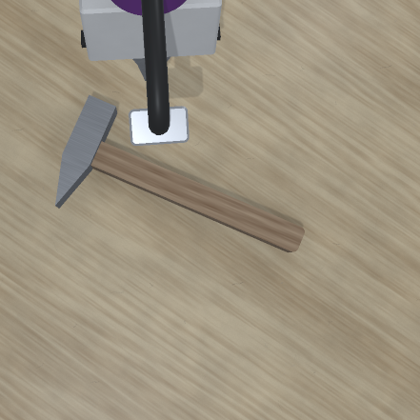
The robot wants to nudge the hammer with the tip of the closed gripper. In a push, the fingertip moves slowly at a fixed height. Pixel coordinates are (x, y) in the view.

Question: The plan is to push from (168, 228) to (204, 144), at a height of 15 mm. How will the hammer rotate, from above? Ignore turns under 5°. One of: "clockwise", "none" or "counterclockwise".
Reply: counterclockwise
